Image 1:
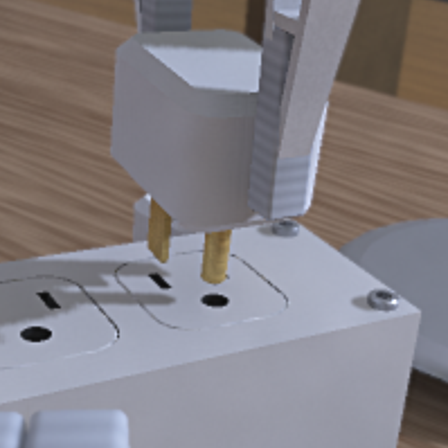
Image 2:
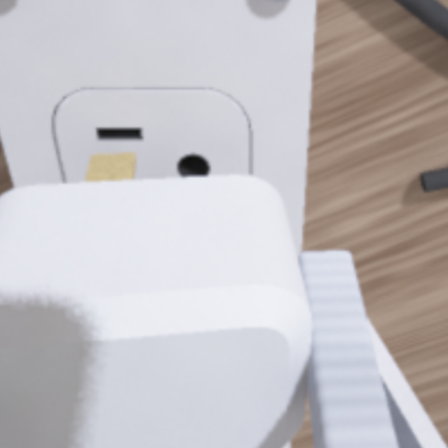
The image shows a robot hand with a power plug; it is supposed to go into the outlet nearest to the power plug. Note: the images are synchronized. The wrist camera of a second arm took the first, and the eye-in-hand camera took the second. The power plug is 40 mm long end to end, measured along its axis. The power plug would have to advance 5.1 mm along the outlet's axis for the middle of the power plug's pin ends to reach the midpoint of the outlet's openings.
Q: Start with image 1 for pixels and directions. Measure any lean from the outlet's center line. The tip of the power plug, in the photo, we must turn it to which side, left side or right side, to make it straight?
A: right

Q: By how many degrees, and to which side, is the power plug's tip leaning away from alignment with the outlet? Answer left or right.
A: 2 degrees, left

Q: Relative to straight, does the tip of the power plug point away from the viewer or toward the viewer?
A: away

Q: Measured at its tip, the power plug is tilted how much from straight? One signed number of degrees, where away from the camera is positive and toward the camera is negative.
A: +4°

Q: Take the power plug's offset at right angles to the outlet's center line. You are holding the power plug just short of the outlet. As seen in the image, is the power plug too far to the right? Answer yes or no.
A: No
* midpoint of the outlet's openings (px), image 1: [200, 287]
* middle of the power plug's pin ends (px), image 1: [198, 264]
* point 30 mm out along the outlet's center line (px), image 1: [211, 139]
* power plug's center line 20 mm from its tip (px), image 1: [209, 168]
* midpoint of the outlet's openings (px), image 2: [157, 168]
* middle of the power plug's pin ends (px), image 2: [153, 190]
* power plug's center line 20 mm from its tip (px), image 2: [148, 276]
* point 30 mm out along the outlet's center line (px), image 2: [129, 299]
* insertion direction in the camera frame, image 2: [-0.08, -0.57, 0.82]
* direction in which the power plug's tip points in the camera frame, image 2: [-0.15, -0.57, 0.81]
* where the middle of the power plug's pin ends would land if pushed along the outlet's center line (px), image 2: [157, 172]
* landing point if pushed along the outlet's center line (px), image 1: [197, 287]

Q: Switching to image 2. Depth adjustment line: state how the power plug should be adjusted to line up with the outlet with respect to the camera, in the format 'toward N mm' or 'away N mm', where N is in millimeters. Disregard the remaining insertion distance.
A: toward 1 mm

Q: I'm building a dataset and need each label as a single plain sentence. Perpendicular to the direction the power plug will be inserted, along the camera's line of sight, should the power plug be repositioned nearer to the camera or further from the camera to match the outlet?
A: It should be repositioned nearer to the camera.
